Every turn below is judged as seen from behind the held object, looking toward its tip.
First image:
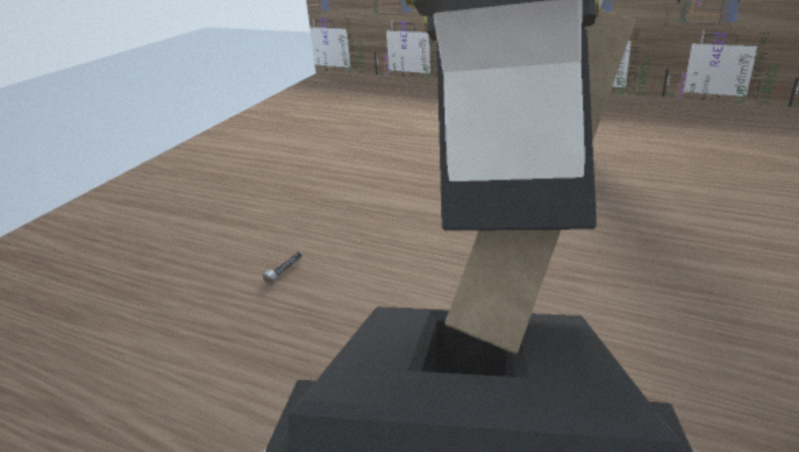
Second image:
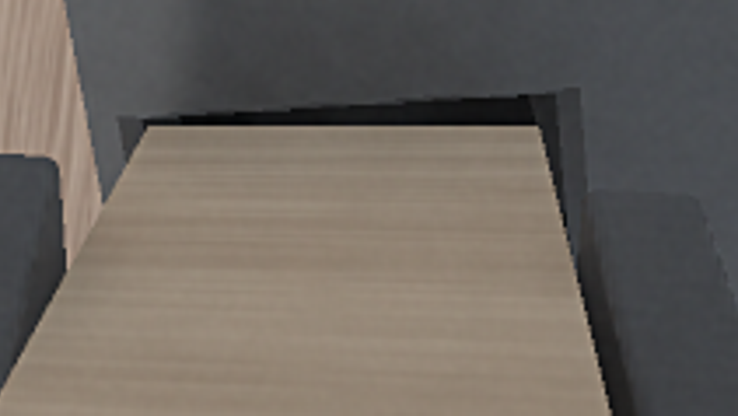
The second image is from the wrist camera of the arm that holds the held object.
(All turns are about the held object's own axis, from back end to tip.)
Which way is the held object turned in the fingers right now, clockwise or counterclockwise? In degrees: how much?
5° counterclockwise
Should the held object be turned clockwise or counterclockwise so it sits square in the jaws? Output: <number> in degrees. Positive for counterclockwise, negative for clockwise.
-5
